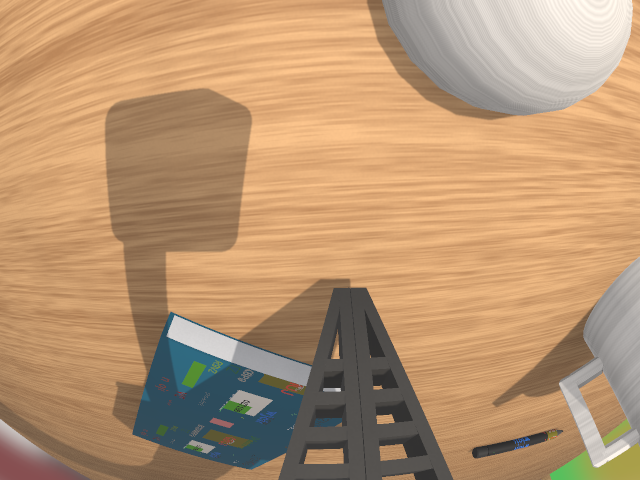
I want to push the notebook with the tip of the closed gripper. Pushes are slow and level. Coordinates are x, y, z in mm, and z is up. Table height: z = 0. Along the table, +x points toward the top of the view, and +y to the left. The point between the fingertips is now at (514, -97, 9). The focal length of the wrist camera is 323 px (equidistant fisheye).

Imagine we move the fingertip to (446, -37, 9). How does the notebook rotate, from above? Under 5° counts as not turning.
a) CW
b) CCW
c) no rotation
b

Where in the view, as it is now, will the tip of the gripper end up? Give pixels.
(217, 393)

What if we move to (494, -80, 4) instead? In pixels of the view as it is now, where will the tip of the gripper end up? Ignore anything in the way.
(298, 326)
